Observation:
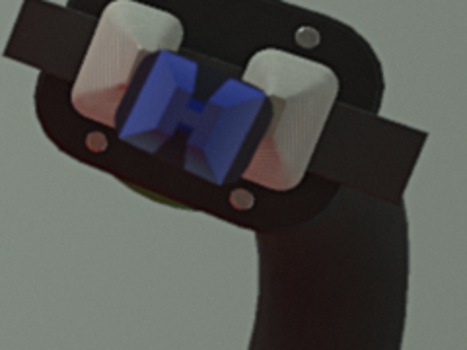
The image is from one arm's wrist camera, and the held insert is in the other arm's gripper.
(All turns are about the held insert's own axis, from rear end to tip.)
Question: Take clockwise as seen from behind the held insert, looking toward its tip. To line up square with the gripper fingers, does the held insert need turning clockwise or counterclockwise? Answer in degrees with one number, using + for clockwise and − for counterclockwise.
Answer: 4

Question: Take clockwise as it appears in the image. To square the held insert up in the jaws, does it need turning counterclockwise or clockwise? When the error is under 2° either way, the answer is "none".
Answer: Counterclockwise

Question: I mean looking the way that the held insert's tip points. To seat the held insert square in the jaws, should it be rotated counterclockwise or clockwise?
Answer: Clockwise
